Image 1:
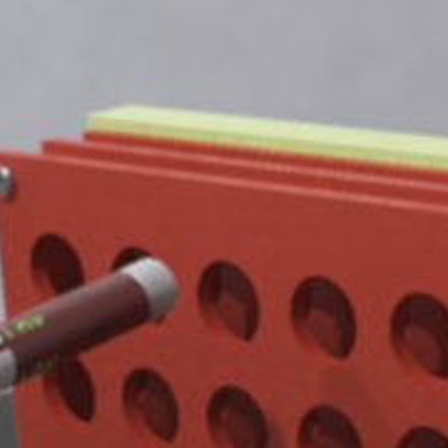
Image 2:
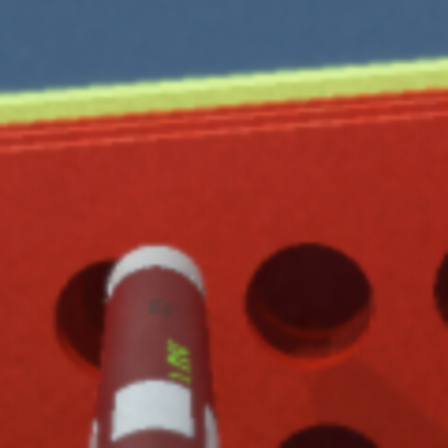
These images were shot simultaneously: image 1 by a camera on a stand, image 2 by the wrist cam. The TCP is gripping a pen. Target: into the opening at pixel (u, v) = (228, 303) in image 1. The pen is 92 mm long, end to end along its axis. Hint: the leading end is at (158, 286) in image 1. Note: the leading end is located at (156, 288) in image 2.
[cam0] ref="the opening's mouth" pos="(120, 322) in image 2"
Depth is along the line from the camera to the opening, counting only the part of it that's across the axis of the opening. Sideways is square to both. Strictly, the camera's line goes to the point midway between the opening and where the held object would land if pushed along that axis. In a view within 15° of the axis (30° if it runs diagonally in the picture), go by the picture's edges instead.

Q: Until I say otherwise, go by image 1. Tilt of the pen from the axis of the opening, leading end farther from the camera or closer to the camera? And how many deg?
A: 5° farther
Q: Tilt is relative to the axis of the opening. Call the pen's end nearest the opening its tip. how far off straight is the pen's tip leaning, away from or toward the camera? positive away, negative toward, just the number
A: +5°
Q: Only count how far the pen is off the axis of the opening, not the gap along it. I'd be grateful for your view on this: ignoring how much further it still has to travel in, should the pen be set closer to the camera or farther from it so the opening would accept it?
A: farther
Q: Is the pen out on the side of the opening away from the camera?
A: No
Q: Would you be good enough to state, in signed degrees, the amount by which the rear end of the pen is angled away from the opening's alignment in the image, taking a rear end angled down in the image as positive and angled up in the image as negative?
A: +6°
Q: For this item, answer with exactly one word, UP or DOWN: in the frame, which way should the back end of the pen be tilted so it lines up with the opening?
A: UP
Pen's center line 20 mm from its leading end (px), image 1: (88, 317)
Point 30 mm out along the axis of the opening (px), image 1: (117, 337)
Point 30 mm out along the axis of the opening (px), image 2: (80, 390)
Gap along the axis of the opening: 27.5 mm
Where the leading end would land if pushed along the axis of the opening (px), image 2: (184, 239)
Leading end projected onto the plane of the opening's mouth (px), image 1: (260, 256)
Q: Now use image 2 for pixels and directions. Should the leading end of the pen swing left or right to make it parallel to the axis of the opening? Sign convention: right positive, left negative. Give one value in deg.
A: 8
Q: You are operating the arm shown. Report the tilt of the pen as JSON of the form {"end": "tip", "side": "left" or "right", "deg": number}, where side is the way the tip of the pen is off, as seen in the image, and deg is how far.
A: {"end": "tip", "side": "left", "deg": 8}
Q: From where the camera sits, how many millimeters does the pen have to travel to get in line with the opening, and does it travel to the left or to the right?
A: 1.9 mm, to the left
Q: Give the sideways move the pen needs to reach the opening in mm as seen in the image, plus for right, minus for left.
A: -1.9 mm
